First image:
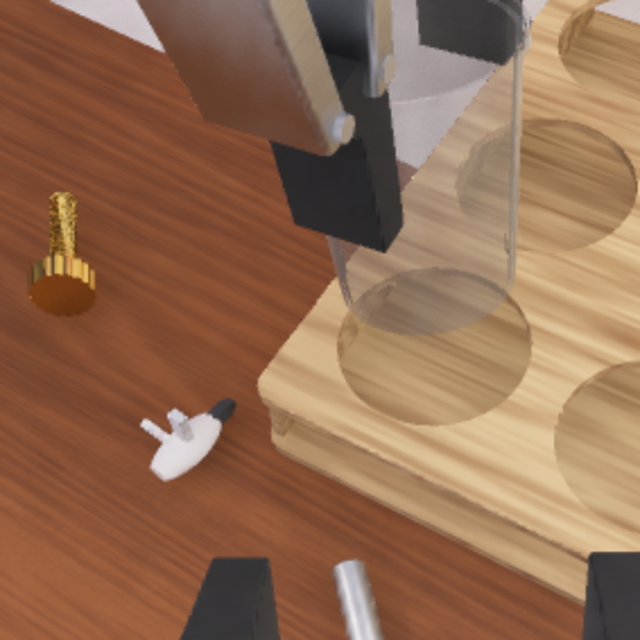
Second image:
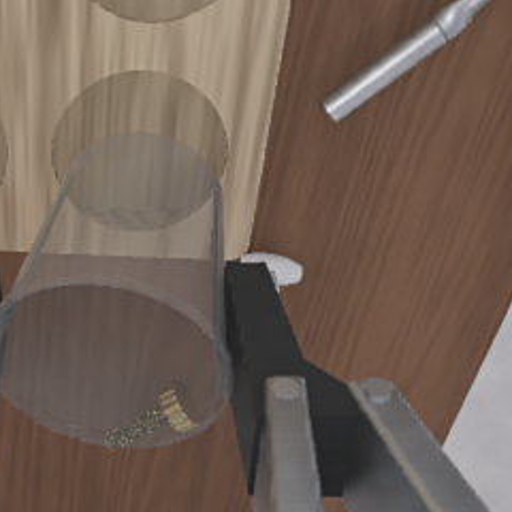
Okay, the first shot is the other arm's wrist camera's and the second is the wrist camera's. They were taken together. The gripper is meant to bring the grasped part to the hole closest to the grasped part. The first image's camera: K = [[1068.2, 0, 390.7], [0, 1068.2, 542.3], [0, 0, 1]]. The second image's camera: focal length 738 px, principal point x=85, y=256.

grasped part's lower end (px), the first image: x=428, y=277
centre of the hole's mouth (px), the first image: x=434, y=343
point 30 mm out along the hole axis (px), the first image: x=432, y=265
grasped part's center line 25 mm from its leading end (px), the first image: x=417, y=185
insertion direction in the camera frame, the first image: [0.05, 0.44, 0.89]
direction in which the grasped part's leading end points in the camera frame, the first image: [0.12, 0.62, 0.77]
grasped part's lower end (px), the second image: x=142, y=200
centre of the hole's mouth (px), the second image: x=139, y=156
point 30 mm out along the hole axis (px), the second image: x=142, y=205
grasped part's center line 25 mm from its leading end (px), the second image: x=128, y=264
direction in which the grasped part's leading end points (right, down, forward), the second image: [0.19, -0.66, 0.73]
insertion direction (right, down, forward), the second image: [0.04, -0.53, 0.85]
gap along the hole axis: 25.4 mm
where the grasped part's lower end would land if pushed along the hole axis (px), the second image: x=139, y=159
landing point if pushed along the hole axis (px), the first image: x=429, y=342
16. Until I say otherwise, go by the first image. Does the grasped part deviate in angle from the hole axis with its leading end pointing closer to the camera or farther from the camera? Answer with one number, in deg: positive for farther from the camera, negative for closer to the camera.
-12
